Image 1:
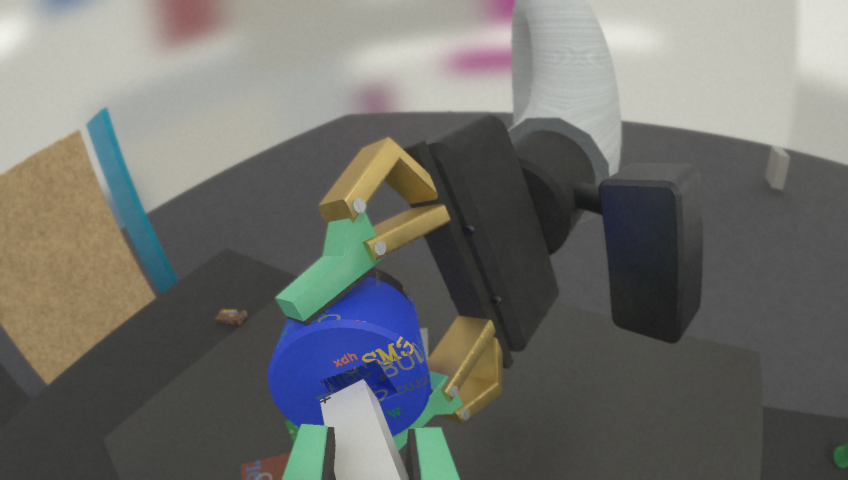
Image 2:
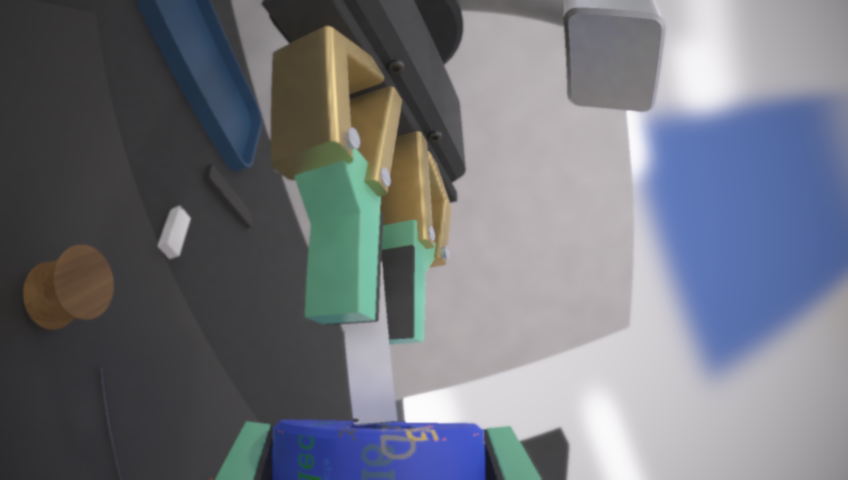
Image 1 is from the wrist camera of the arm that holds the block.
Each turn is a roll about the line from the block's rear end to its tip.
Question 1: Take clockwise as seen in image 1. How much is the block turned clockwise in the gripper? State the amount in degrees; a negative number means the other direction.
-27
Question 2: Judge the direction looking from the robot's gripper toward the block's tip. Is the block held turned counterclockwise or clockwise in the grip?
Counterclockwise
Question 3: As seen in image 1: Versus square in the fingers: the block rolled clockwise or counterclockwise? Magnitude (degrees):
Counterclockwise, 27 degrees
